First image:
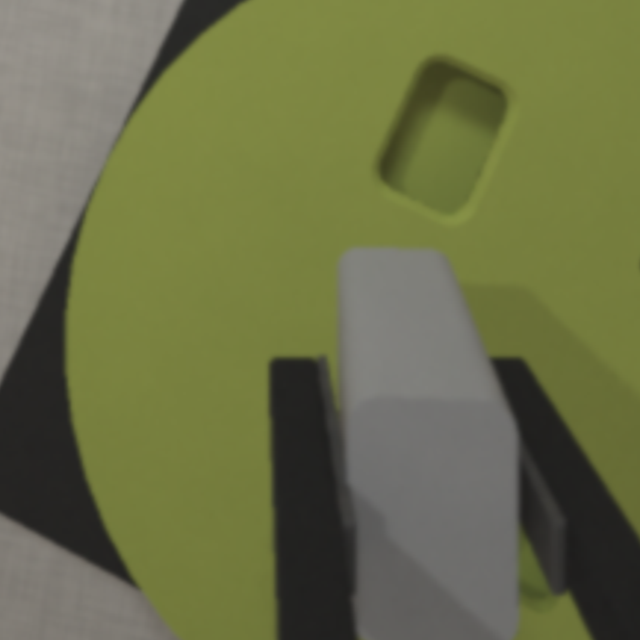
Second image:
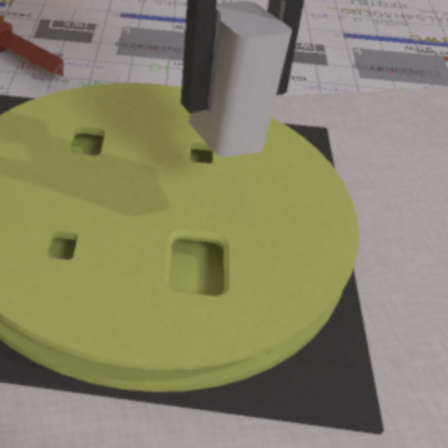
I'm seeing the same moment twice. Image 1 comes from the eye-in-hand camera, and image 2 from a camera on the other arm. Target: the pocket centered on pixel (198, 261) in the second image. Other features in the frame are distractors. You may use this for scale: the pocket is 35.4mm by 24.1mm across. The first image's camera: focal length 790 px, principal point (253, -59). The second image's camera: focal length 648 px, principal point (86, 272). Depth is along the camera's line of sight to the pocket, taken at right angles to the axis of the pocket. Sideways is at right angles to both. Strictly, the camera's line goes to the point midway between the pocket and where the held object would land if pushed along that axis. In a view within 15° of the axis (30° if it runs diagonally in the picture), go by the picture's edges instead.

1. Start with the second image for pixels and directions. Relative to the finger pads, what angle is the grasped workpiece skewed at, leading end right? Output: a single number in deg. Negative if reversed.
-5

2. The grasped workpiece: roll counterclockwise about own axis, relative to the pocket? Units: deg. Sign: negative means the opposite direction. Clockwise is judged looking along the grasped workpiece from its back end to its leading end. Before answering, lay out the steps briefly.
Across its leading end, its midline runs from (201, 137) to (247, 130)
Matched to the pocket, that would run from (198, 131) to (250, 136)
So it's rolled about 26° counterclockwise
Final answer: 26

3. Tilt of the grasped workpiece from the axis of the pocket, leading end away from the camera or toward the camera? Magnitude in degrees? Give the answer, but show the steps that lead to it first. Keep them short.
If it were straight, the grasped workpiece would be seen about 56° from end-on
It's seen about 61° from end-on
Its back end leans 61 - 56 = 5° away from the camera, so its leading end points toward the camera
Final answer: Toward, 5°

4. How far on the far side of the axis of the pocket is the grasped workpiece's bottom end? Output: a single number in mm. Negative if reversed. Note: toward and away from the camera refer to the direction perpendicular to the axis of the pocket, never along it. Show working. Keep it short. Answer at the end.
The second image: leading end at (224, 134), pocket at (198, 261)
The first image: leading end at (394, 333), pocket at (445, 139)
Let g be the gap along the axis, d the offset away from the second image's camera, and s the offset to the right in the second image
s ≈ -0.3 mm
In the second image it looks 56.3 mm out along the axis: 0.71 g + 0.71 d = 56.3
In the first image it looks 35.0 mm across the axis (down is positive): 0.99 d + 0.17 s = 35.0
Solving: g = 43.9 mm, d = 35.4 mm
Final answer: 35.4

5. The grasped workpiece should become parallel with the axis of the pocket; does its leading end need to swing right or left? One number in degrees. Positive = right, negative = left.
-1

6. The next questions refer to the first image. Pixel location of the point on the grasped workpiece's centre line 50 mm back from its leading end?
(431, 523)

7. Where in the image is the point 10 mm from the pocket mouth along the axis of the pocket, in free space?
(453, 146)

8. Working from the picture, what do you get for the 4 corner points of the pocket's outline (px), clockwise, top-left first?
(431, 55), (518, 96), (460, 224), (372, 181)

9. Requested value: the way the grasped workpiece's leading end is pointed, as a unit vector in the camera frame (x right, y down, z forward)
[0.08, -0.01, 1.00]

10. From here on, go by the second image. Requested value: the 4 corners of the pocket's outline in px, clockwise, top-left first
(173, 231), (225, 237), (225, 294), (168, 287)

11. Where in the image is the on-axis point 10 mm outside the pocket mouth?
(201, 245)

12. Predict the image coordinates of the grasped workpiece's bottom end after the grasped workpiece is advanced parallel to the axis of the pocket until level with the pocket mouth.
(208, 210)

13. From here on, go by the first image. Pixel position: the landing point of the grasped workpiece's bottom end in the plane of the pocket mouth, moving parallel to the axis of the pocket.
(372, 260)
